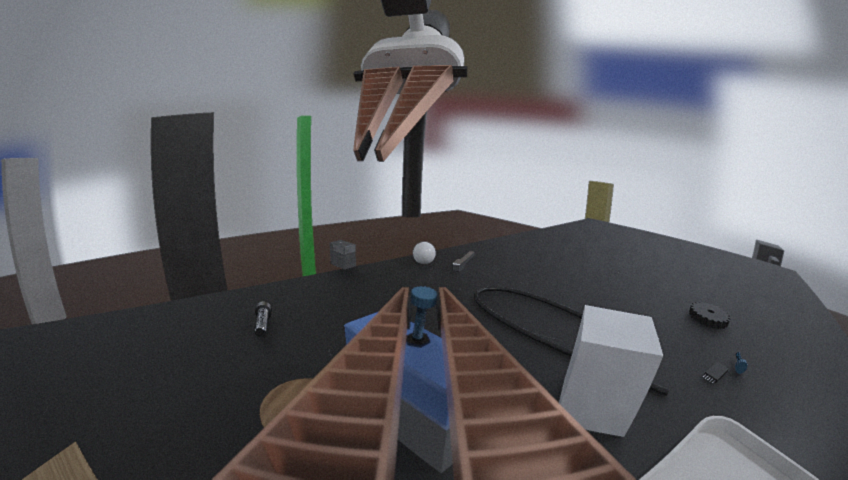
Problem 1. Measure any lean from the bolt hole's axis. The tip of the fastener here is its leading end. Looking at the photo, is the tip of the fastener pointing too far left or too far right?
It's pointing too far left.

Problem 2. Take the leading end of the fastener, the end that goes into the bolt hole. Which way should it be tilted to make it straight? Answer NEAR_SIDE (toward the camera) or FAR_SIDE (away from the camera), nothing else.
NEAR_SIDE

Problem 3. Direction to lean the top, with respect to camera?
Away from the camera.
